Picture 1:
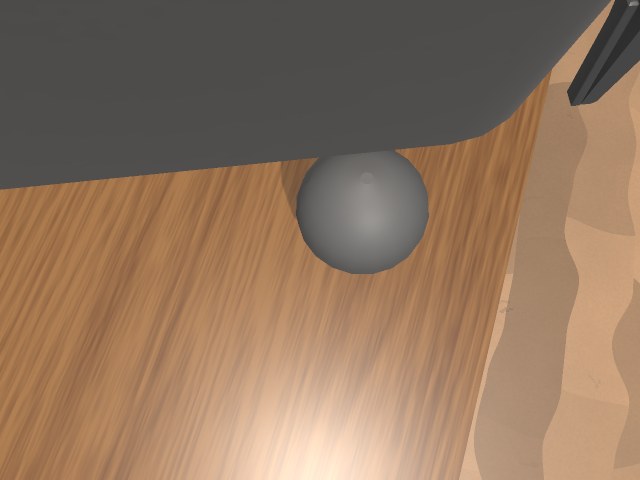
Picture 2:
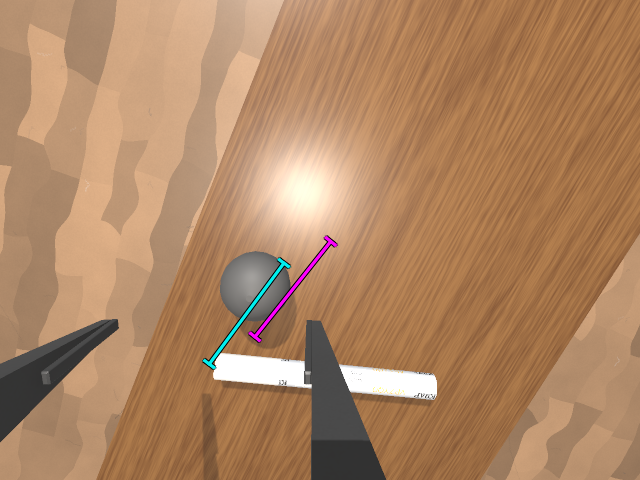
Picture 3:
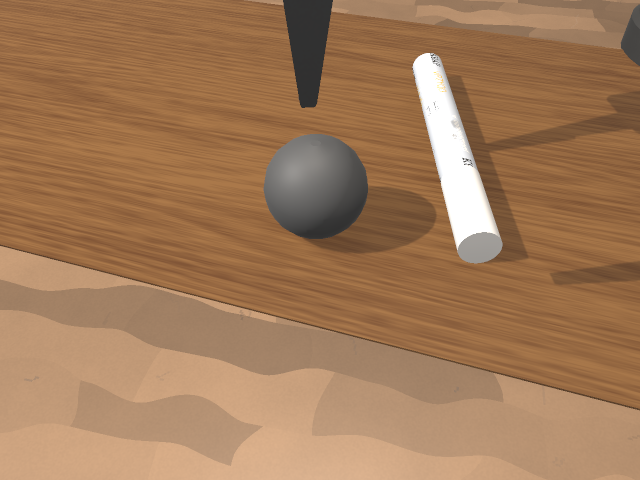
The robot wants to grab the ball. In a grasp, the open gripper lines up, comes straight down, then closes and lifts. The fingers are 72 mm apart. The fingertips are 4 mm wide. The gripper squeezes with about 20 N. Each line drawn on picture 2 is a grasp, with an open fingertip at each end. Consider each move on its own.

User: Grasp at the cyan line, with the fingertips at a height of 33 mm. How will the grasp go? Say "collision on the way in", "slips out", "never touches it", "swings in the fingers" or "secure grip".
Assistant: slips out

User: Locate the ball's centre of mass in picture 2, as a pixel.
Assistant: (255, 285)

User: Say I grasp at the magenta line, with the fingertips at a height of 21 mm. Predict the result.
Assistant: A finger catches its edge, and pushes it aside.
